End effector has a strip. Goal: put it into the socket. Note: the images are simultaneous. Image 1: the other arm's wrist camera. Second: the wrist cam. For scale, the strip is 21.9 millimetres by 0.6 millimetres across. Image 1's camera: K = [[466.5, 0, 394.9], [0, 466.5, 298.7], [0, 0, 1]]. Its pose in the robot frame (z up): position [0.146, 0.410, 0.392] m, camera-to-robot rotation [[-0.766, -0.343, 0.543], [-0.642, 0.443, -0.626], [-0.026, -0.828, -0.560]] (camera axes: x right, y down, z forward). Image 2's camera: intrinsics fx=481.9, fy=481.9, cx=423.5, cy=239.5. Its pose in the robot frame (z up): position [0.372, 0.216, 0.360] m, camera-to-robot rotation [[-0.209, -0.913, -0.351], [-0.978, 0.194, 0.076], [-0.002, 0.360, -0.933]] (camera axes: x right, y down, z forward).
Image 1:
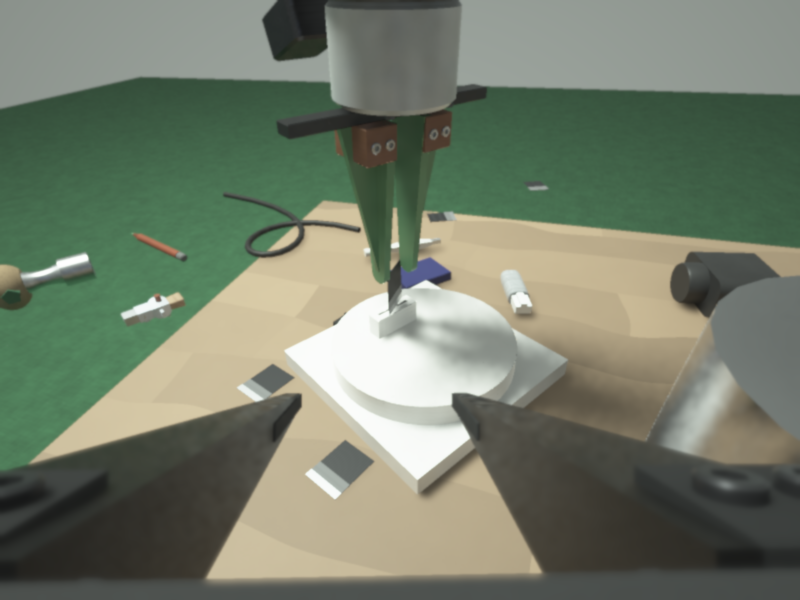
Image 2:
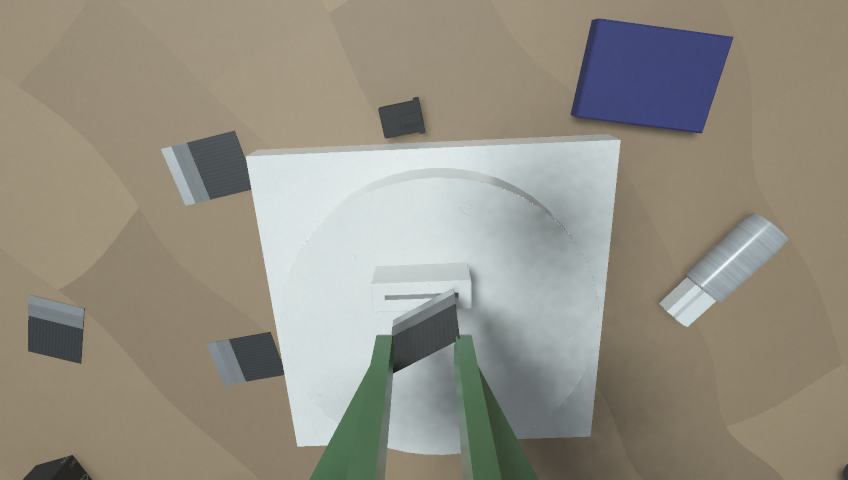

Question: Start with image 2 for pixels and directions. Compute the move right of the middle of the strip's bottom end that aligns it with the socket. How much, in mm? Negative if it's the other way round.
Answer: -0.5
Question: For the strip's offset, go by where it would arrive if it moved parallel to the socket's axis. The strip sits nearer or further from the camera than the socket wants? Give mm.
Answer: Further, 1.9 mm.
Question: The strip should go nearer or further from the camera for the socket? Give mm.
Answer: Nearer, 1.9 mm.
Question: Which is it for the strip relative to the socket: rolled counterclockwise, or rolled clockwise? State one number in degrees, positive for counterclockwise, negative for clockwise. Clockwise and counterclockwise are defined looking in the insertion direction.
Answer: +29
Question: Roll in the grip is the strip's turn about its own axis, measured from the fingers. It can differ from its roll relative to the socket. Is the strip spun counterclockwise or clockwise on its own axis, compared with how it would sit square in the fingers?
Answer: counterclockwise
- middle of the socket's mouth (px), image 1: (392, 307)
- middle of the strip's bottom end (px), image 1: (395, 306)
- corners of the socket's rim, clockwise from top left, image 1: (377, 314), (405, 299), (407, 300), (379, 315)
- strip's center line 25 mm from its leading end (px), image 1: (394, 271)
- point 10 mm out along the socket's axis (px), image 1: (392, 293)
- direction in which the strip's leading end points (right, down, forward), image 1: [0.03, 0.83, 0.56]
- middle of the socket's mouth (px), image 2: (421, 297)
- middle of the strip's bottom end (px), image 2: (423, 304)
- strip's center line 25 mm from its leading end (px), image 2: (422, 350)
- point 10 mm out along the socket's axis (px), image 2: (421, 313)
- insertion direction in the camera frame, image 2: [0.00, -0.36, 0.93]
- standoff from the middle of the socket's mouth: 1.5 mm
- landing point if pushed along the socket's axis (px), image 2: (423, 302)
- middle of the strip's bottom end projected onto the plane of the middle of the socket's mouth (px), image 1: (395, 308)
